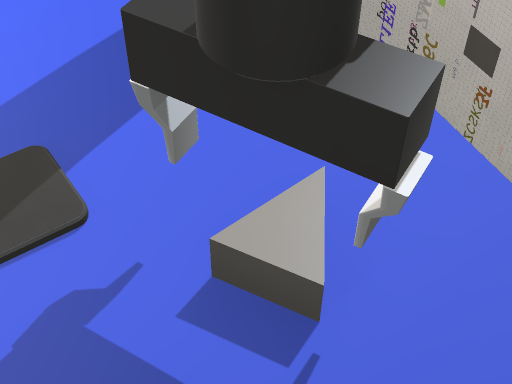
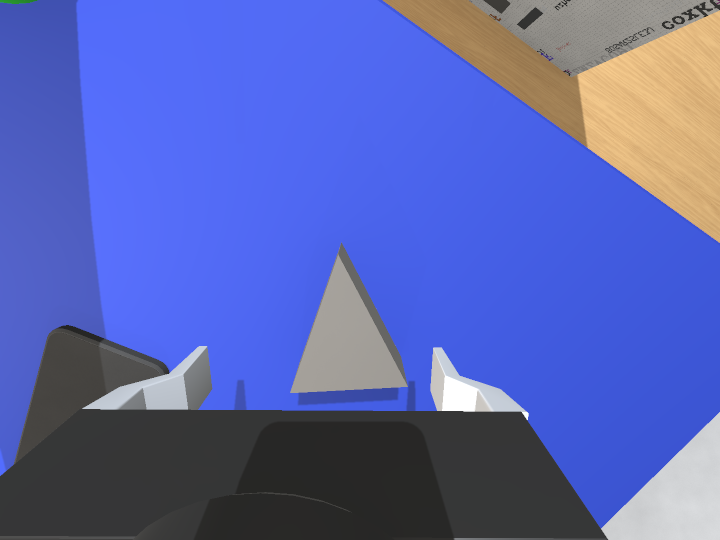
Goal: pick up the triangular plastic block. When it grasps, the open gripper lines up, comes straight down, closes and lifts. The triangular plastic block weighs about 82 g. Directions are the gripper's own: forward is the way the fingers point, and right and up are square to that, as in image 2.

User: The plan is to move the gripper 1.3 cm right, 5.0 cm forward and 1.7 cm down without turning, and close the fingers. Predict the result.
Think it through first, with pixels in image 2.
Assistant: Open fingertips: (265, 351) and (435, 352)
Their height above the table: 0.8 cm
Way in: clear.
The fingers overlap it by 2.6 cm from their tips.
Width at the pads: 6.6 cm
Once gripped, the pads press on it about 10° from head-on.
Weight: about 82 g
Center of mass: (346, 334), 2.0 cm horizontally from the middle of where it's gripped
The pads can hold that.
Answer: It's held firmly, and lifts cleanly.
